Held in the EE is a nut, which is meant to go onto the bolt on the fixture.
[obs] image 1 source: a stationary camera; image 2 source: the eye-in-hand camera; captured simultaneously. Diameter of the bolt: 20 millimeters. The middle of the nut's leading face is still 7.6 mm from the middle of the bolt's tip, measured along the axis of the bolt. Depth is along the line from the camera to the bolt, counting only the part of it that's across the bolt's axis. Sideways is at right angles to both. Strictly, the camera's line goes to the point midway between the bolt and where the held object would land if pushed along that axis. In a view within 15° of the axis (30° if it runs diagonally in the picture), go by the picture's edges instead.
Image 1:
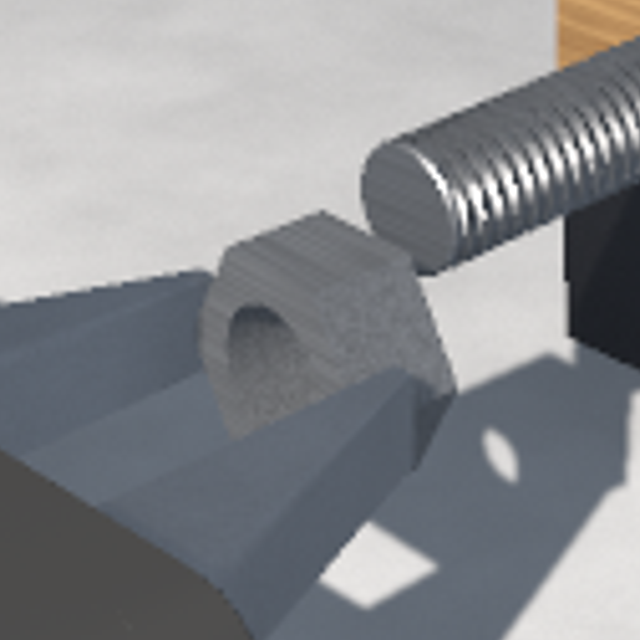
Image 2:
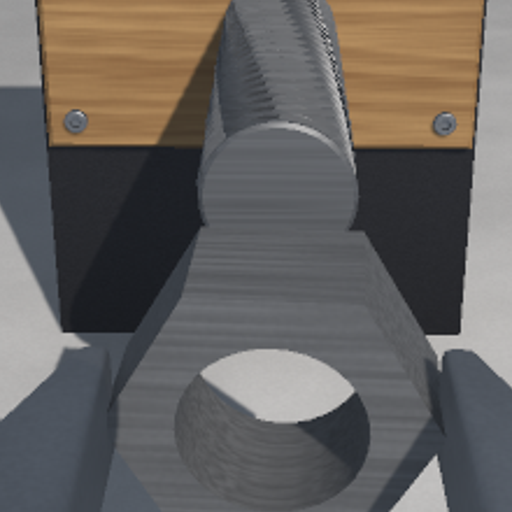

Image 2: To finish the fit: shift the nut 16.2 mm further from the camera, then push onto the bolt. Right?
No. That move goes the wrong way. Swing the nut's tail end 3° to the right, pivoting on its leading end. Move the nut 16.2 mm nearer to the camera. Then push it straight on.
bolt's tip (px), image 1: (405, 210)
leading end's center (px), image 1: (371, 338)
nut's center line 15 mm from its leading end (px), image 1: (285, 375)
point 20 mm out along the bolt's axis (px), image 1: (296, 258)
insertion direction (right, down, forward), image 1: [0.75, -0.20, 0.64]
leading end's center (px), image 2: (281, 349)
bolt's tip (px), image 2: (278, 199)
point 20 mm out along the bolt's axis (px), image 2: (278, 277)
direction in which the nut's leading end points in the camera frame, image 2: [0.06, -0.42, 0.91]
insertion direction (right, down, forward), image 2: [0.00, -0.42, 0.91]
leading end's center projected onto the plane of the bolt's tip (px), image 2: (281, 317)
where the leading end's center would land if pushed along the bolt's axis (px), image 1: (411, 319)
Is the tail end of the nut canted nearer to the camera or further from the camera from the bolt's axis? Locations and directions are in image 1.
further
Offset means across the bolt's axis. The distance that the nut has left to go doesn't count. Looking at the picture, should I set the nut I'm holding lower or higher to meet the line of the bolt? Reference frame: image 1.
higher
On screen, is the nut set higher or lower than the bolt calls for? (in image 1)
lower
